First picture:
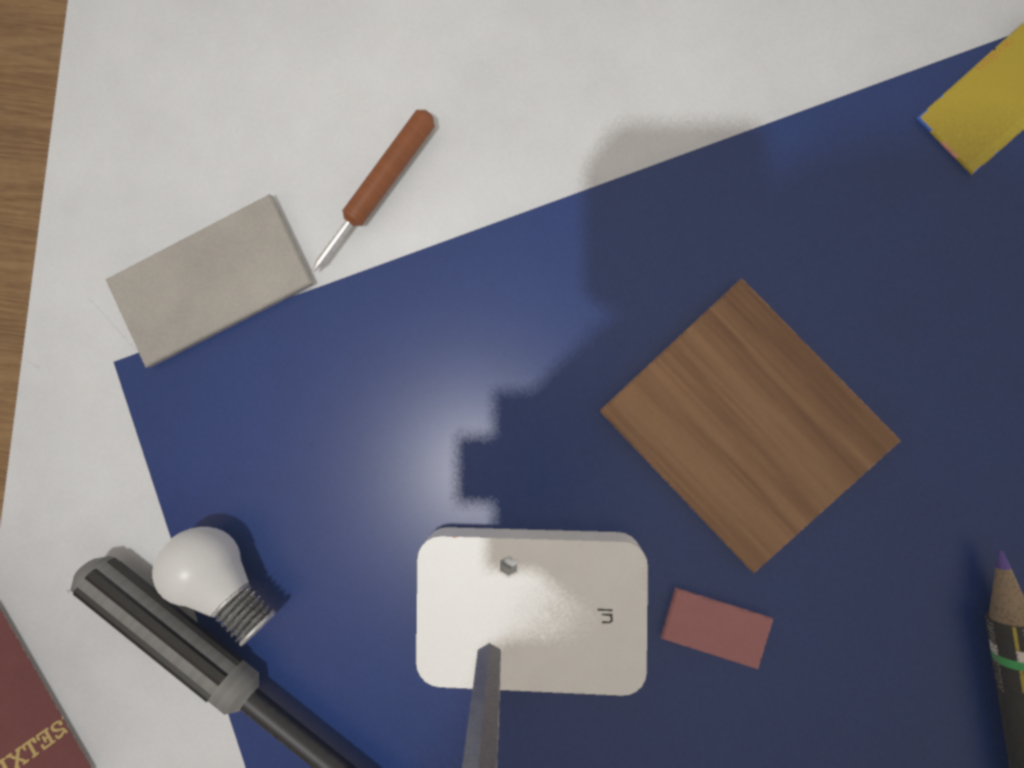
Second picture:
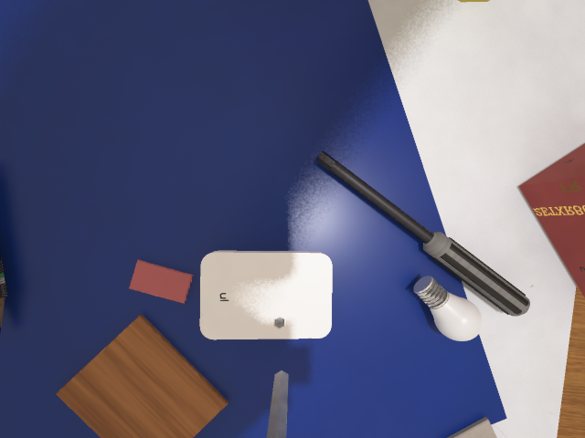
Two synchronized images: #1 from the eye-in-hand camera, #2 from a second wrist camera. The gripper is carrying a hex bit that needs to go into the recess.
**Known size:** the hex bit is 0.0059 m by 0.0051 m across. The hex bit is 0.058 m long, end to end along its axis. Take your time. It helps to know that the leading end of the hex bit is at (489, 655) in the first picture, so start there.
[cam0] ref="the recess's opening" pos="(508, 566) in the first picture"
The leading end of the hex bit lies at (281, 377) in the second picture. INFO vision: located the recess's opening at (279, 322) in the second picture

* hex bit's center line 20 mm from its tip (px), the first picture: (484, 715)
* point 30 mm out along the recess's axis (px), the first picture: (501, 606)
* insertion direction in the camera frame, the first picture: [0.06, 0.00, 1.00]
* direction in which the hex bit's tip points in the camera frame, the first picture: [0.00, 0.00, 1.00]
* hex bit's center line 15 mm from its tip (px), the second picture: (279, 401)
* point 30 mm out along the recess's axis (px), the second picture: (280, 344)
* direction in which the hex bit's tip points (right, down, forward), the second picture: [0.00, 0.00, 1.00]
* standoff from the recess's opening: 57.0 mm
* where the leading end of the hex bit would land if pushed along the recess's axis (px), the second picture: (280, 324)
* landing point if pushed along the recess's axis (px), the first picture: (507, 563)
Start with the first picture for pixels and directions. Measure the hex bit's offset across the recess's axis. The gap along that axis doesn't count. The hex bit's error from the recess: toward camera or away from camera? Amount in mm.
Toward camera, 1.0 mm.
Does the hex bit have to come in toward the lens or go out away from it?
out
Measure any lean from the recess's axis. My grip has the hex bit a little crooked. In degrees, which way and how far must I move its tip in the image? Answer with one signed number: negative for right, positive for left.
-3.3°
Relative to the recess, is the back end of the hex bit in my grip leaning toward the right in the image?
Yes
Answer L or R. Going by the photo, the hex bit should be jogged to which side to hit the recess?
R
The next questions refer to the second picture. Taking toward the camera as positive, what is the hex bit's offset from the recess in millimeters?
-1.1 mm
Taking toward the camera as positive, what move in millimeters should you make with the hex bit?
1.1 mm
